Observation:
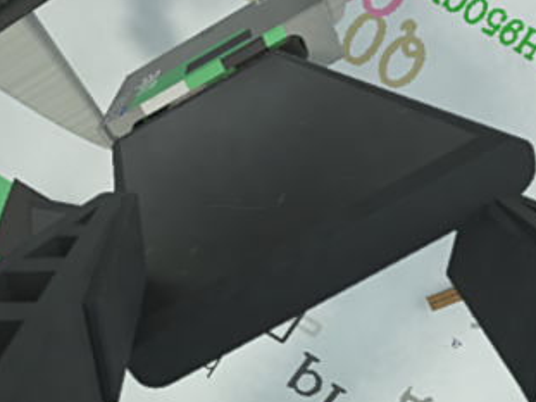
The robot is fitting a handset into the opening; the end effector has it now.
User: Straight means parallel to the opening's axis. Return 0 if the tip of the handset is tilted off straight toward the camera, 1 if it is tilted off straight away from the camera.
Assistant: 1
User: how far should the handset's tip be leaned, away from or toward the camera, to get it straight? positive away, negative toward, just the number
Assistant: -6.2°
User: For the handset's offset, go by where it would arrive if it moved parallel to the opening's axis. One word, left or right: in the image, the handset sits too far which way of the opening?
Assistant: left
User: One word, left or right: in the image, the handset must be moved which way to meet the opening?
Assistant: right
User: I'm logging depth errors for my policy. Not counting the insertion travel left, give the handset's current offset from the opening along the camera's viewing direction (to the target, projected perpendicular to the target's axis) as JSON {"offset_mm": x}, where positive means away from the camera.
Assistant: {"offset_mm": 2.9}
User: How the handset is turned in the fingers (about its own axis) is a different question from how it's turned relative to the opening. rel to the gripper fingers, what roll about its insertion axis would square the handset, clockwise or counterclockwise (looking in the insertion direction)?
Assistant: clockwise
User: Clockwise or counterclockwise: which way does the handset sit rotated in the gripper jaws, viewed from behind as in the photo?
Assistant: Counterclockwise
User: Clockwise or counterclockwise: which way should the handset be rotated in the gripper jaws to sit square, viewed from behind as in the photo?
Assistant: Clockwise
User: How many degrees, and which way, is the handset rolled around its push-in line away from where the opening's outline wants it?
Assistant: 2.7° clockwise.
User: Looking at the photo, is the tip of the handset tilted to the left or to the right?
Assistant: To the left.
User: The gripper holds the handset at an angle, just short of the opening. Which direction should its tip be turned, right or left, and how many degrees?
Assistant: Right, 10.7 degrees
